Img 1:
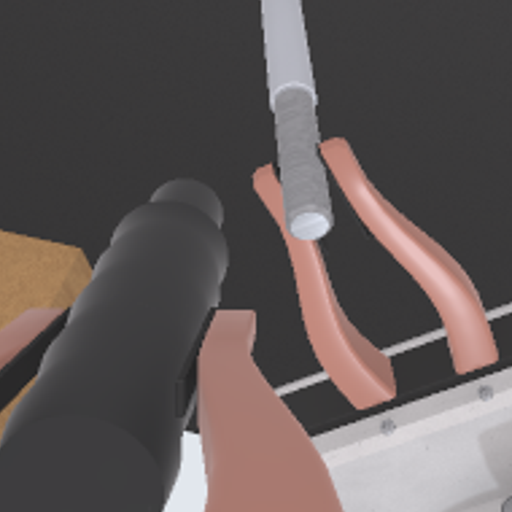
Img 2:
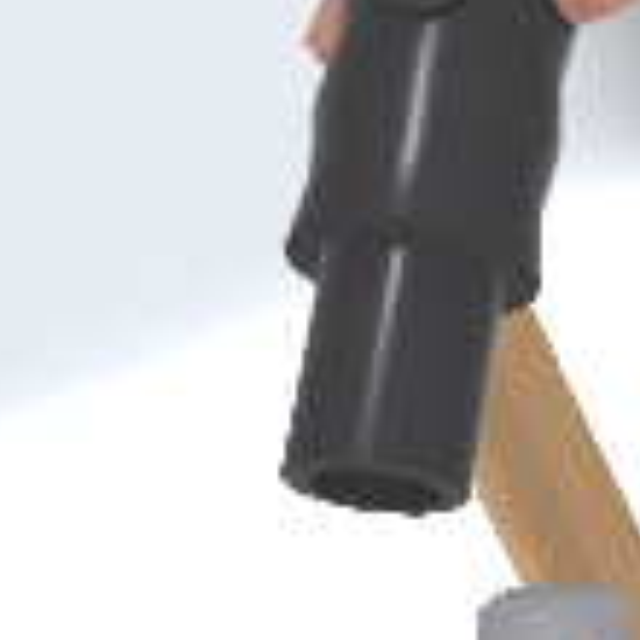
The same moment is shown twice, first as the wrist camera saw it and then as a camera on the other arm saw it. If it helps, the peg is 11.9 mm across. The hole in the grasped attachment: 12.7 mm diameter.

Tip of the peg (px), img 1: [309, 226]
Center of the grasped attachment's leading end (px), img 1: [185, 213]
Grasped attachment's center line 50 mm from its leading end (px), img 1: [141, 327]
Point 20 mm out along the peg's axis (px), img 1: [317, 288]
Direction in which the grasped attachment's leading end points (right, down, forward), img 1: [-0.01, -0.23, 0.97]
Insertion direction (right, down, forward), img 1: [-0.11, -0.56, 0.82]
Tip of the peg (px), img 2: [554, 591]
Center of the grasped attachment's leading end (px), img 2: [375, 490]
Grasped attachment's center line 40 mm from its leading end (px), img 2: [443, 106]
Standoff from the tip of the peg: 6.4 mm
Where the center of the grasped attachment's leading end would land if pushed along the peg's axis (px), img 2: [374, 560]
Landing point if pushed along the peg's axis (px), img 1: [186, 194]
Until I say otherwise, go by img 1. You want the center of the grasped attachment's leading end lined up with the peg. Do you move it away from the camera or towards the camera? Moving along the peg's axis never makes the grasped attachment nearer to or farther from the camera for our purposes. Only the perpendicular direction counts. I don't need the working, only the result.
Away
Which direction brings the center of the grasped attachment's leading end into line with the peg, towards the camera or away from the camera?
Away
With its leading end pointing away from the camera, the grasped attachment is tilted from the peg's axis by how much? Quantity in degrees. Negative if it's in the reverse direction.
21
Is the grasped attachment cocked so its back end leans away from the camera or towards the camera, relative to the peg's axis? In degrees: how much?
Towards, 21°
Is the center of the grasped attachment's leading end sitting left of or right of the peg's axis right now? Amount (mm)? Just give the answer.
Left, 29.0 mm
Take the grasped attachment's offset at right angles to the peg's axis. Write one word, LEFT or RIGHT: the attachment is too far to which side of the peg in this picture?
LEFT
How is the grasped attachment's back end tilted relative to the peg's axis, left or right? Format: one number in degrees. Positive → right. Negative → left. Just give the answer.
-6
